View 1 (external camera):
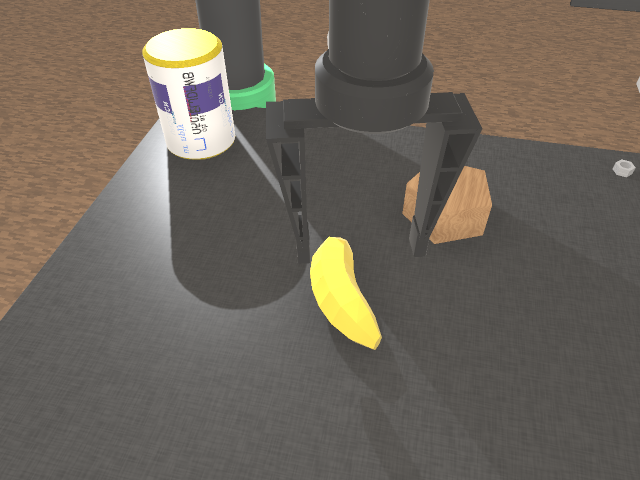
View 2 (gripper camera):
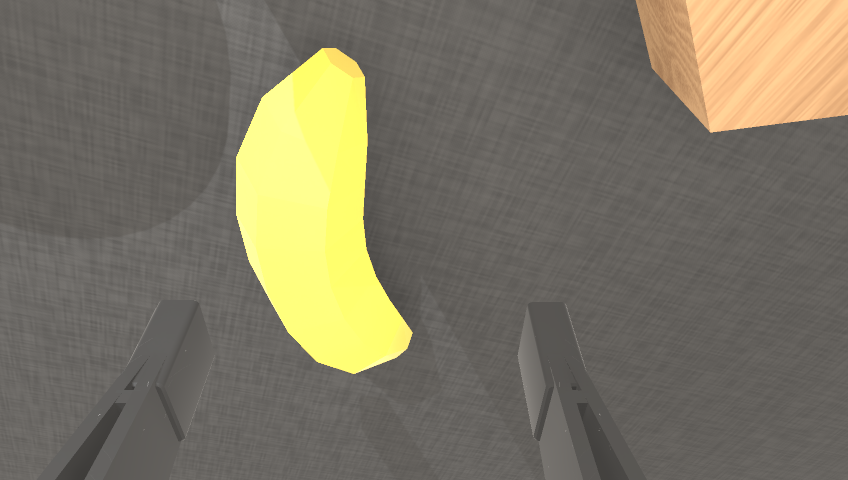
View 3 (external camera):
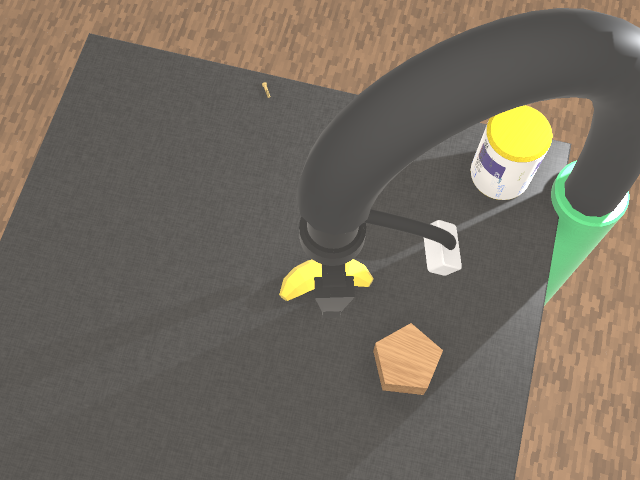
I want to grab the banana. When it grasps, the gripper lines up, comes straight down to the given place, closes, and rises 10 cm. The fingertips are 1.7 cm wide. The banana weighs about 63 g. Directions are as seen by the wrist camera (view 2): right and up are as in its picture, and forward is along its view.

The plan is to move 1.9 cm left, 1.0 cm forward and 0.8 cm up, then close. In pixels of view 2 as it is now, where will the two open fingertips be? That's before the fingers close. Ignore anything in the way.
[149, 293] and [443, 295]

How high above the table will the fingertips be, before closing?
3.6 cm

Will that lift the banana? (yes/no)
no
